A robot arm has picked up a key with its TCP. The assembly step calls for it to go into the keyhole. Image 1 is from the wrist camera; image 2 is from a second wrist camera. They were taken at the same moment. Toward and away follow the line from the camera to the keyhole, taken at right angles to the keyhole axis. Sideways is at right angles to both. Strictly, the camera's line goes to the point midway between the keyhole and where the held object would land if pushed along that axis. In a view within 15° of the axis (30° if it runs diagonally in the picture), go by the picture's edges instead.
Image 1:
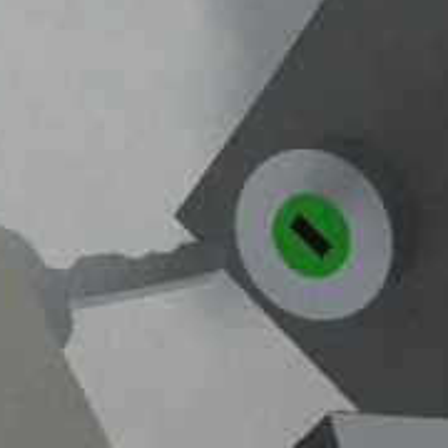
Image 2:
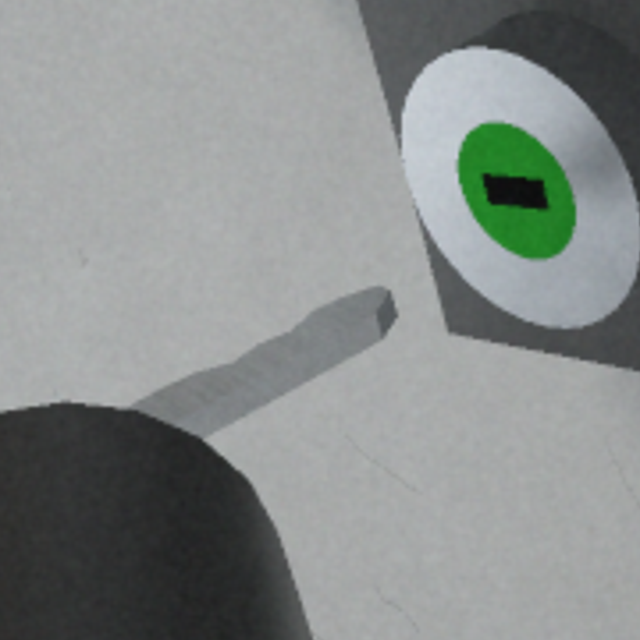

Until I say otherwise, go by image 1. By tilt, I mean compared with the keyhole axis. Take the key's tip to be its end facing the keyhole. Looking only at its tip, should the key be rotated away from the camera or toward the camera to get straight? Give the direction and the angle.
Away from the camera, 5°
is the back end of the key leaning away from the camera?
yes
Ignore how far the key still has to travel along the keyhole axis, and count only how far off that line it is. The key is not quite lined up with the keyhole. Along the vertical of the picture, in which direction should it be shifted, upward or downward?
Downward
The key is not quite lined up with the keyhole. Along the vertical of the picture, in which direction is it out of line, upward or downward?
Upward
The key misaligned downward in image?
No
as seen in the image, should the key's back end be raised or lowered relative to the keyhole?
it should be lowered.
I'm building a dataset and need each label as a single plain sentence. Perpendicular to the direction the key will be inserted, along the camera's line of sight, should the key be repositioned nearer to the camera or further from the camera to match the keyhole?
It should be repositioned nearer to the camera.
